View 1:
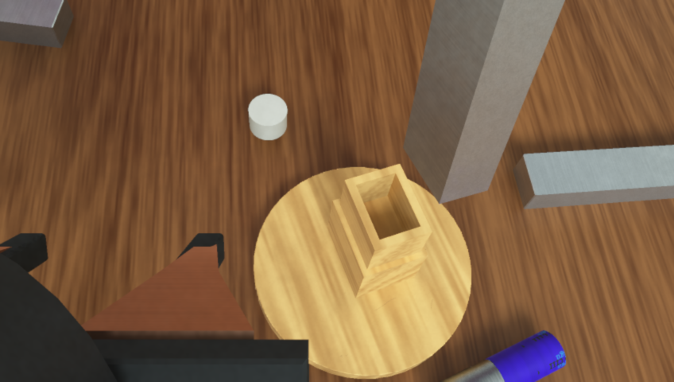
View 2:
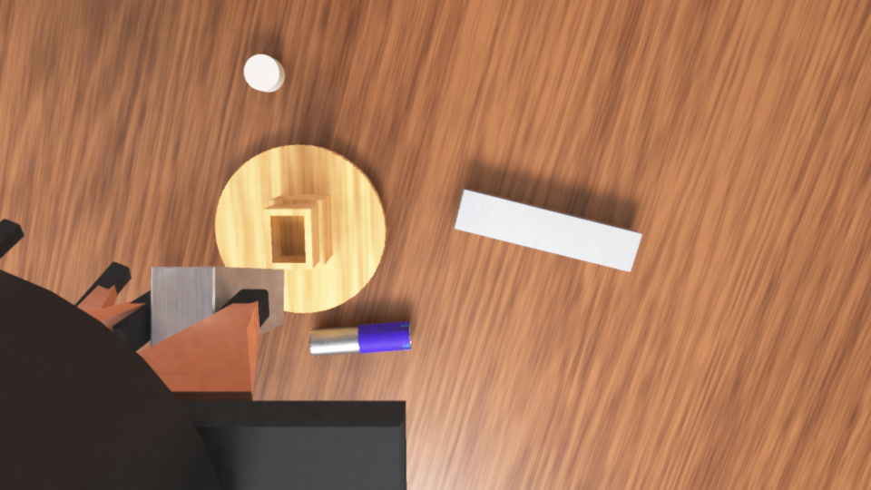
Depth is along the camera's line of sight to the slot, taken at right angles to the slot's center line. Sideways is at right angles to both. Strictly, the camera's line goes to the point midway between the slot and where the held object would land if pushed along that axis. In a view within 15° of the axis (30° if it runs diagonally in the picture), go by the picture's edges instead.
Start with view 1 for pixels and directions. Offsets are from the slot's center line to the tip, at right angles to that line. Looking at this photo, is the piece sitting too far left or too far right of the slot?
It's sitting too far right.
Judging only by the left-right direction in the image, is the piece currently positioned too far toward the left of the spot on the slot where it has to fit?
No
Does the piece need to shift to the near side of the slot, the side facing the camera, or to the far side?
far
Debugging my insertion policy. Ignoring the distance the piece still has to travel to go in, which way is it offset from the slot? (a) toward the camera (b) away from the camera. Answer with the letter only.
a
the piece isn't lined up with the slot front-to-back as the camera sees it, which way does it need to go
back, away from the camera
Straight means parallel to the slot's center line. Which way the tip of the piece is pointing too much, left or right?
It points too much to the right.
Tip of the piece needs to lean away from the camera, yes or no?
Yes
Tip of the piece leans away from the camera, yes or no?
No
